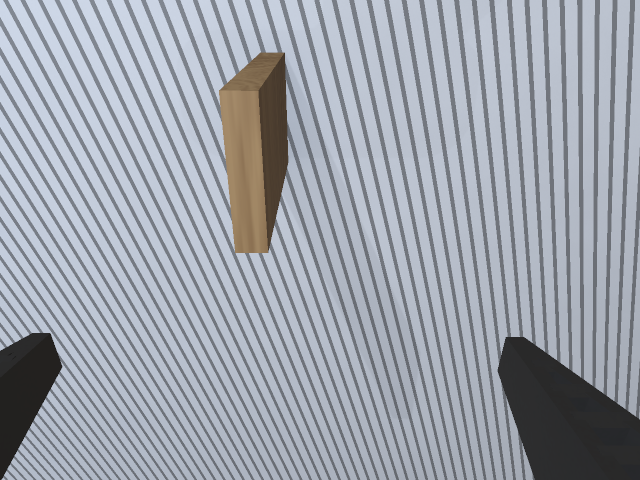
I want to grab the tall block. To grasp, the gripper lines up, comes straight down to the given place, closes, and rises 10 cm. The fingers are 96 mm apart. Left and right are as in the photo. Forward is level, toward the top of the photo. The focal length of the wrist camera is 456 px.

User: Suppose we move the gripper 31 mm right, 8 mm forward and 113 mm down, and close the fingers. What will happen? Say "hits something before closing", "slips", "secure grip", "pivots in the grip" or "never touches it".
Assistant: hits something before closing
